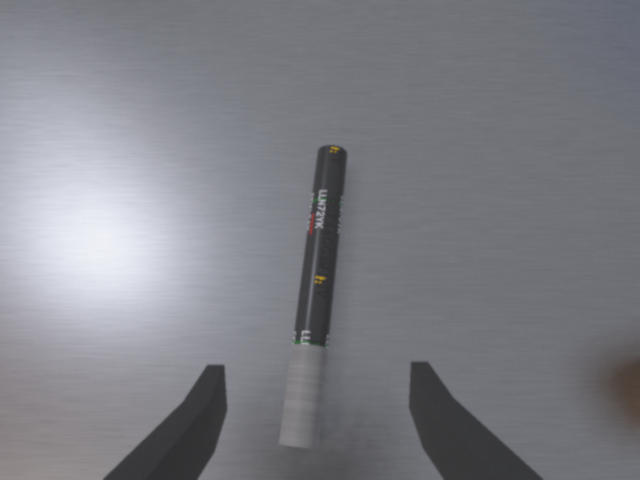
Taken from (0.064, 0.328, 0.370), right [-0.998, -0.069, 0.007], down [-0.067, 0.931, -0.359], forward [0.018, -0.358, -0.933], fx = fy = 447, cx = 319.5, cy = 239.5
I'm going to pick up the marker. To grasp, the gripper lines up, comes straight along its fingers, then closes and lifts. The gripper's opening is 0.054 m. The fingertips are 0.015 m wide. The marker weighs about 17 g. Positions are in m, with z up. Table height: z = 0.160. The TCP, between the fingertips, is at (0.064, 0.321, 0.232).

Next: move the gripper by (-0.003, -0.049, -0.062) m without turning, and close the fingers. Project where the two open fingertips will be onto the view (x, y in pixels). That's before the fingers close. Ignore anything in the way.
(272, 284) and (389, 282)

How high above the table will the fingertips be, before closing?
0.010 m

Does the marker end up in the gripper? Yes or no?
Yes
